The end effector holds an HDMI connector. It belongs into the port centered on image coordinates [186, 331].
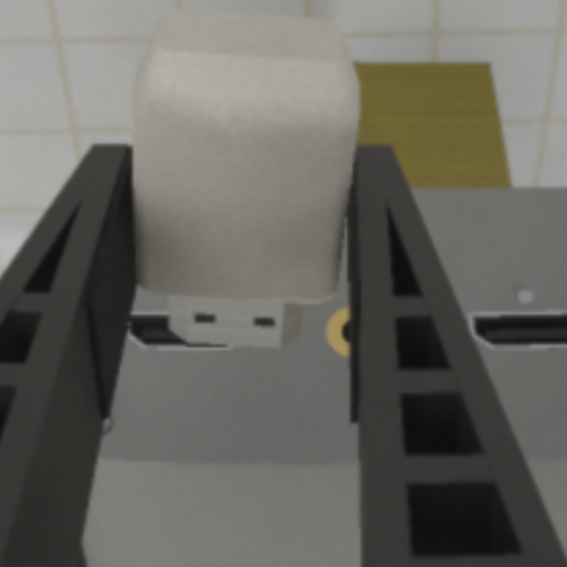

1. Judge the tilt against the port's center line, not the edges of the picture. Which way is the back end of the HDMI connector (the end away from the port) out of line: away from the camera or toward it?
Away from the camera

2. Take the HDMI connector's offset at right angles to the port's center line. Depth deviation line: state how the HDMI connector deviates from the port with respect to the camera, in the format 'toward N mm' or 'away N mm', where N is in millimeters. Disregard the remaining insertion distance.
toward 13.2 mm

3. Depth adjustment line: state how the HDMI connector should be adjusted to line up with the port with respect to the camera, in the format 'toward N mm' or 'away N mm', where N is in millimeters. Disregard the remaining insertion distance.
away 13.2 mm

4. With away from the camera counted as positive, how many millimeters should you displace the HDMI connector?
13.2 mm

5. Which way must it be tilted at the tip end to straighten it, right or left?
right

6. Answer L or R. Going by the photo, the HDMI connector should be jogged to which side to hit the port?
L

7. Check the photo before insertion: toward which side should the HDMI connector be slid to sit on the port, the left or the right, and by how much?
The left, 5.5 mm
